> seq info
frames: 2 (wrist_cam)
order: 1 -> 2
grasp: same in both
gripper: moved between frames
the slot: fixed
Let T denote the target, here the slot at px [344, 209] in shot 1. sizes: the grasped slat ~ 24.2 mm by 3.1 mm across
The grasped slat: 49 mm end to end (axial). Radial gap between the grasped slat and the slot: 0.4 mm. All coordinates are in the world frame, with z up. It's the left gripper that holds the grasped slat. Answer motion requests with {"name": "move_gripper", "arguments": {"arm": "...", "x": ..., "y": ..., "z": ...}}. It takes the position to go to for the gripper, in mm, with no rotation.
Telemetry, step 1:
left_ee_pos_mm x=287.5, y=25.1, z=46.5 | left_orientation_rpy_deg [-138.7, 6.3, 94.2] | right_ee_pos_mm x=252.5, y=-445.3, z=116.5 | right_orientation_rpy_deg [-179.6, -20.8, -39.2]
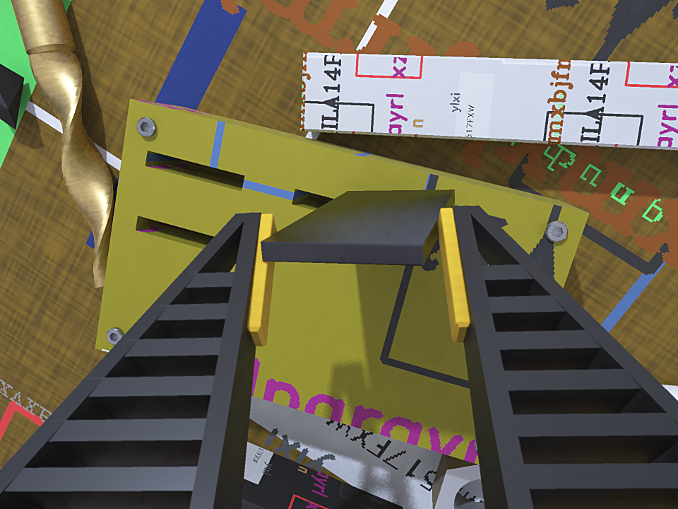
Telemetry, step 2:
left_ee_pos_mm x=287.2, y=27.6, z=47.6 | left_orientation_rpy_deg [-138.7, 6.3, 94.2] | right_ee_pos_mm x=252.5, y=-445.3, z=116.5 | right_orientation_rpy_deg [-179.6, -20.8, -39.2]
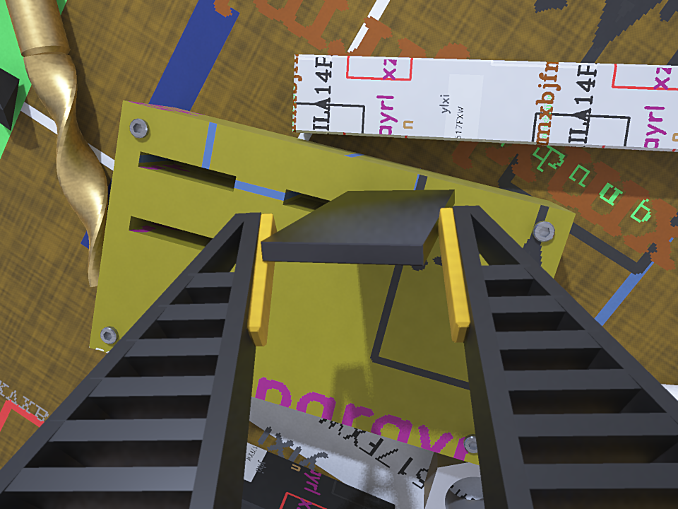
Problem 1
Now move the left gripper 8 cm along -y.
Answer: {"name": "move_gripper", "arguments": {"arm": "left", "x": 287.2, "y": -52.4, "z": 47.6}}
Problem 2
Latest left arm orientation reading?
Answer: [-138.7, 6.3, 94.2]
